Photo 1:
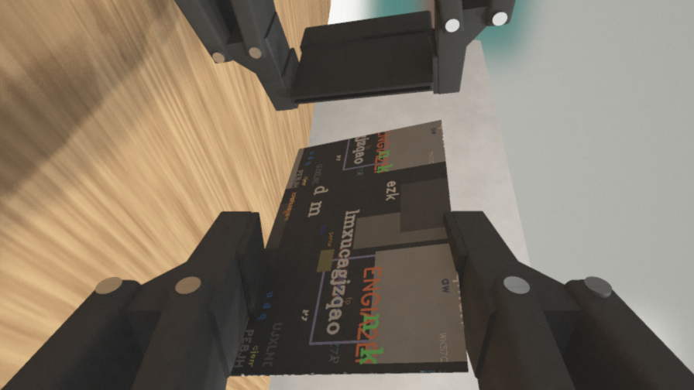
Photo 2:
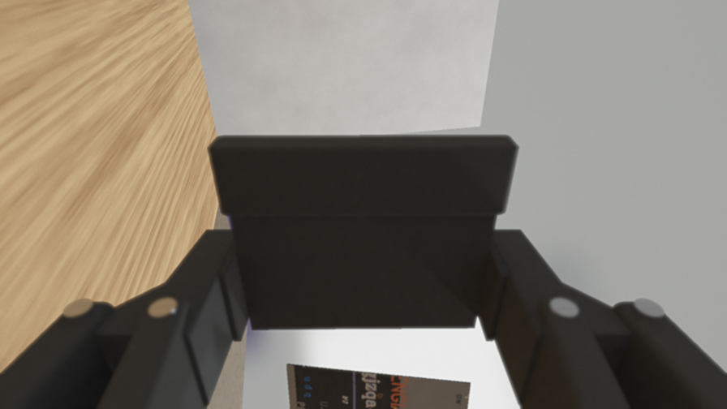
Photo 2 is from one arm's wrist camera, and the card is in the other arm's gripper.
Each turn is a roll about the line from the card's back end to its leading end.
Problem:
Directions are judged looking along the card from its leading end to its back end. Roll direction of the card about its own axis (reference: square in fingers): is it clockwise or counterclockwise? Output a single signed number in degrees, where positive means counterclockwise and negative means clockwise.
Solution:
-18
